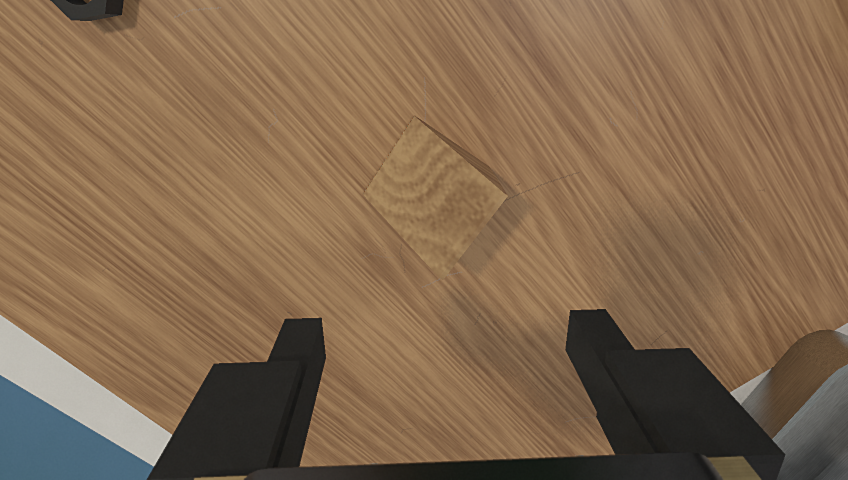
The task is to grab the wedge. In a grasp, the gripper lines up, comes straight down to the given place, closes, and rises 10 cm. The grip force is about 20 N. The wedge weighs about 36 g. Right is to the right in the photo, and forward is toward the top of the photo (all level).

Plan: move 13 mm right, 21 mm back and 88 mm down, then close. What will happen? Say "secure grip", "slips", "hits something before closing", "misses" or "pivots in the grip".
slips

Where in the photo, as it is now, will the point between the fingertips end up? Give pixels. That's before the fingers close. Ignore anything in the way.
[457, 264]

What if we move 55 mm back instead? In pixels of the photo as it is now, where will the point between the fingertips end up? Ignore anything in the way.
[443, 466]

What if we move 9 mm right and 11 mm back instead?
[475, 361]

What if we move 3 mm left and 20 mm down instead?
[432, 298]
